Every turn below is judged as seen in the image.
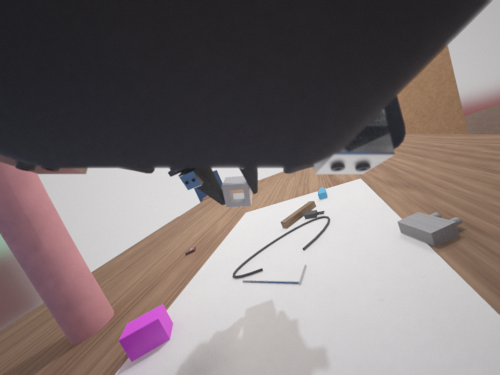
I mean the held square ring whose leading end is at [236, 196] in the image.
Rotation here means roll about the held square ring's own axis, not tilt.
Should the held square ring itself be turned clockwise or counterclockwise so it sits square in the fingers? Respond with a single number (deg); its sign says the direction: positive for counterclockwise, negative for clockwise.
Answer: +18
